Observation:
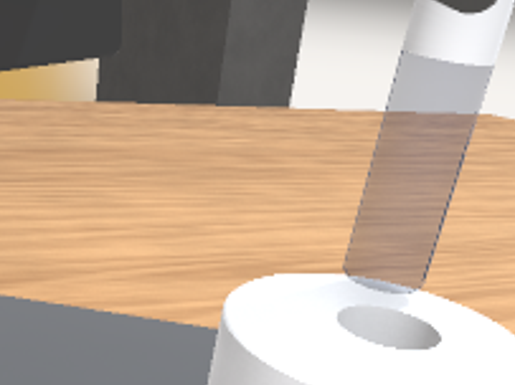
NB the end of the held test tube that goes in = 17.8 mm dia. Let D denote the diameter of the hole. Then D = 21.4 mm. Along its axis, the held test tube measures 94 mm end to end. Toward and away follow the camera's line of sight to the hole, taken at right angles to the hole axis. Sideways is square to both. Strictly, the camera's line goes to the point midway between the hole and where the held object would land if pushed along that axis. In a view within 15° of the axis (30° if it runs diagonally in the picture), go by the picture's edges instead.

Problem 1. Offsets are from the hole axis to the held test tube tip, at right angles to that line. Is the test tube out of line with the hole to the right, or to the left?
left
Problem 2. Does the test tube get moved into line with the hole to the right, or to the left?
right
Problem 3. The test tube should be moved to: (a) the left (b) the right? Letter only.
b
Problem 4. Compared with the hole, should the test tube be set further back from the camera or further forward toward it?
Further forward
